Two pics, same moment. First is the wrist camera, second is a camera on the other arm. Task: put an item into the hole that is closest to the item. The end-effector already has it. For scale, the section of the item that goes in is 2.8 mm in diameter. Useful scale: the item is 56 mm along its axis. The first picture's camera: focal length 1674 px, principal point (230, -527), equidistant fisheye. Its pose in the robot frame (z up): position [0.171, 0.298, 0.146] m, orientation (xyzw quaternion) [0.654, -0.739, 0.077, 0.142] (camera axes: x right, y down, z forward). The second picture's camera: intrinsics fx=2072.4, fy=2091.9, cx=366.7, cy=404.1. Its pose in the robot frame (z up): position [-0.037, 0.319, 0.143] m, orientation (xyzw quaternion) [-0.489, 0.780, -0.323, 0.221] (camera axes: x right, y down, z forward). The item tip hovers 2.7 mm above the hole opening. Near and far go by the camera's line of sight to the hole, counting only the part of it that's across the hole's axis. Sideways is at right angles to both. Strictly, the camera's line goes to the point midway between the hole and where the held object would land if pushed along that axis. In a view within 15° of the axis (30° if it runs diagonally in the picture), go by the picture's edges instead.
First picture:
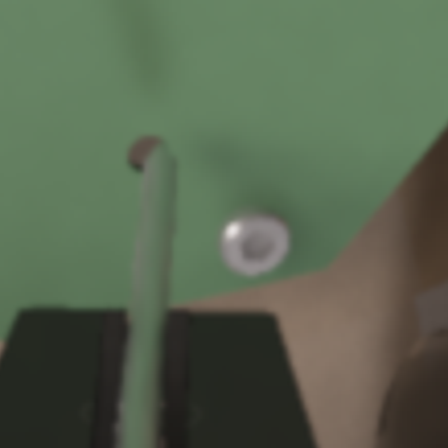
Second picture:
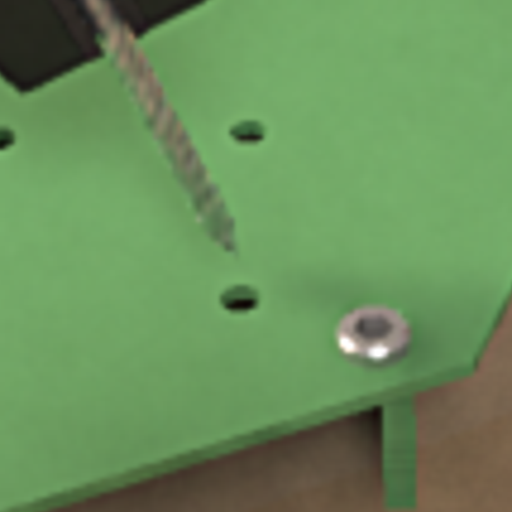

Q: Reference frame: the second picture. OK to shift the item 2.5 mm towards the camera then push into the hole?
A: Not yet. Tilt the item's rear end 18 degrees right and 5 degrees away from the camera, pivoting on its tip. Then make that move, and slide it straight in.
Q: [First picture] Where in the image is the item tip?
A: (162, 143)
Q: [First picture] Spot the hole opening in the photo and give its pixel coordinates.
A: (147, 154)
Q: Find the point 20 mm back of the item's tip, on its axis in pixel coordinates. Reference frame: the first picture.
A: (152, 265)
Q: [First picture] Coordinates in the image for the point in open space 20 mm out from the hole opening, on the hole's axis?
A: (218, 267)
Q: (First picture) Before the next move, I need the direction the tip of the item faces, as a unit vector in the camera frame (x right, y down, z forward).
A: [0.00, -0.08, 1.00]
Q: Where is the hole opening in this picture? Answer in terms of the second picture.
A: (240, 298)
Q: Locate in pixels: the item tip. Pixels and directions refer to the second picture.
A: (237, 257)
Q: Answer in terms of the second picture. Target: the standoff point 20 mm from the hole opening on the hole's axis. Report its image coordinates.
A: (223, 118)
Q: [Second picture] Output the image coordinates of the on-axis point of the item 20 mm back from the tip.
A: (151, 100)
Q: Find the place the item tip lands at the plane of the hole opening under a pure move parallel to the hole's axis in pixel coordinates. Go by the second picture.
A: (239, 281)
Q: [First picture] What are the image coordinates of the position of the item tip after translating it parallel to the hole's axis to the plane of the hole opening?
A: (154, 129)
